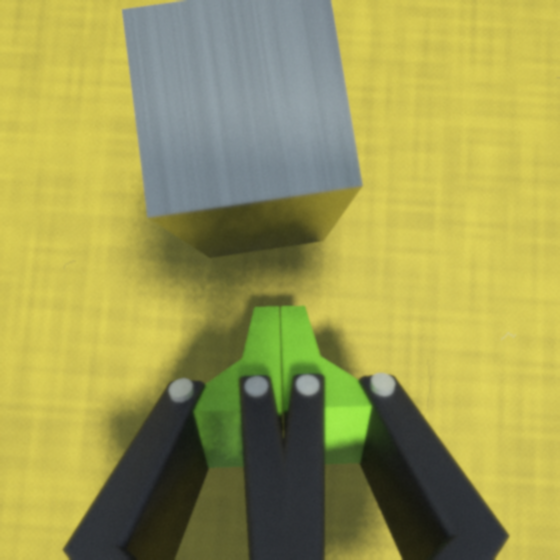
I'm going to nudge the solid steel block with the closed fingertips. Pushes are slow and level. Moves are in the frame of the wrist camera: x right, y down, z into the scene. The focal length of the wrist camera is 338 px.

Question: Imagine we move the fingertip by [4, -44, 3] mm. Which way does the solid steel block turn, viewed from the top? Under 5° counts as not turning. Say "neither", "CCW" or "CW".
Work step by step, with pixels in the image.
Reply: The push goes from [280, 334] to [292, 187].
In the image, it goes mostly up.
The center of mass is at [252, 158]. Projected to the push's height, it's at [255, 177].
The push's line passes right of the center of mass.
Pushing up, right of the center of mass, turns it counterclockwise.
Answer: CCW
